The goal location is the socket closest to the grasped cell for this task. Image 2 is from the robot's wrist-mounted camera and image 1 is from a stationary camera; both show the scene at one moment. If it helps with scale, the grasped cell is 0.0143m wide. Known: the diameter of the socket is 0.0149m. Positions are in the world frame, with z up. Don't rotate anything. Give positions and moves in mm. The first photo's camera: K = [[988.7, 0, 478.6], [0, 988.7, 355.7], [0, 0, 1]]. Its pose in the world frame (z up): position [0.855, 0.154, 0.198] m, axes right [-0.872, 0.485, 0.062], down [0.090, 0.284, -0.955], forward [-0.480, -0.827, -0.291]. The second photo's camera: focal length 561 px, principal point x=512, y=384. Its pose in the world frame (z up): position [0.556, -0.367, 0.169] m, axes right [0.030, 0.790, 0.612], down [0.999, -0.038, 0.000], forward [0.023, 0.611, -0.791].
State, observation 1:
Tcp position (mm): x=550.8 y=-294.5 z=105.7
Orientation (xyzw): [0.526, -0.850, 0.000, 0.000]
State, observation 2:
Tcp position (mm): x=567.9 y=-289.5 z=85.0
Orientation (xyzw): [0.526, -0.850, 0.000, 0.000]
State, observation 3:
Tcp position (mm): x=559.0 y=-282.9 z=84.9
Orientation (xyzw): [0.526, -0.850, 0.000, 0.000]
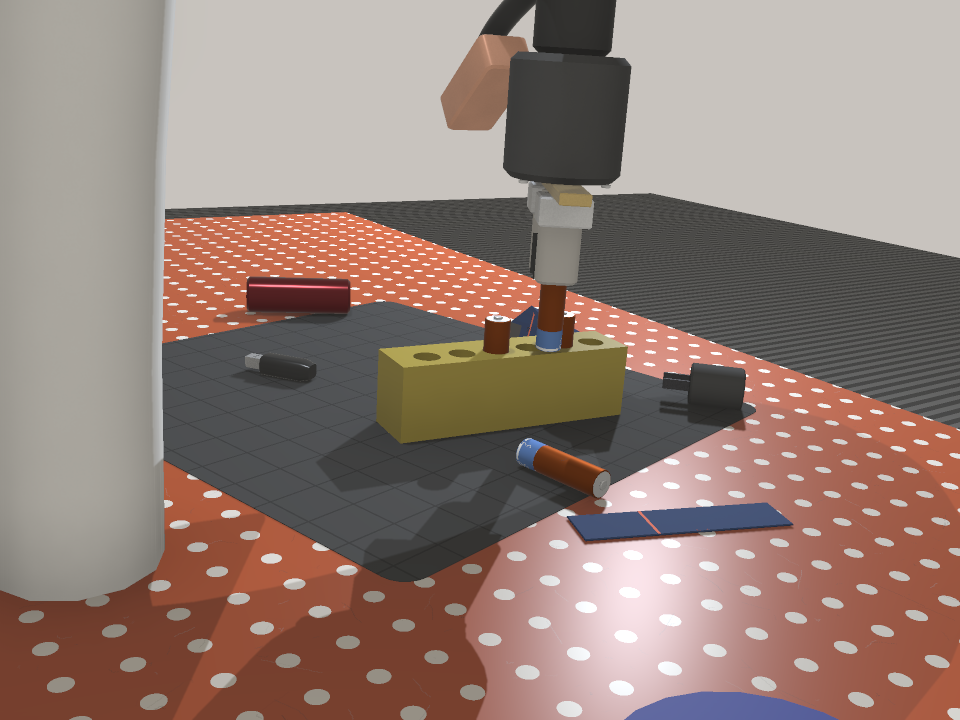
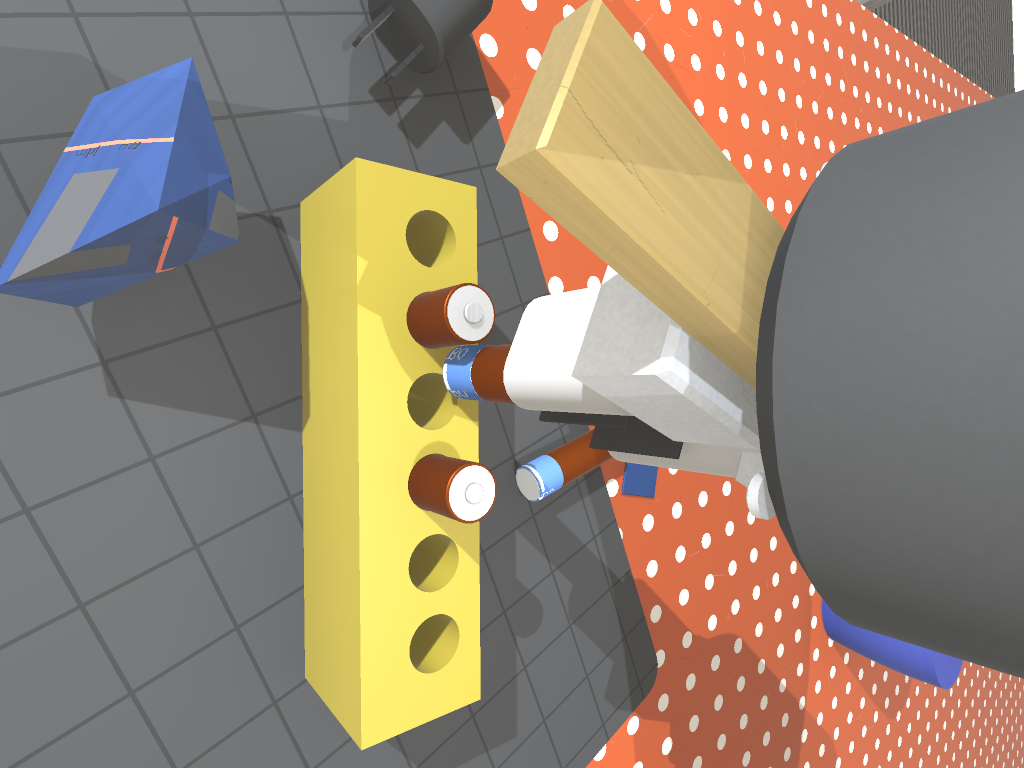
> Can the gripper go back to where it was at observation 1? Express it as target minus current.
x=-8.2 y=-11.6 z=20.8

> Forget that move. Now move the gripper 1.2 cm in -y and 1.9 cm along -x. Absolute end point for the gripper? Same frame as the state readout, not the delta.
x=540.0 y=-294.9 z=84.9
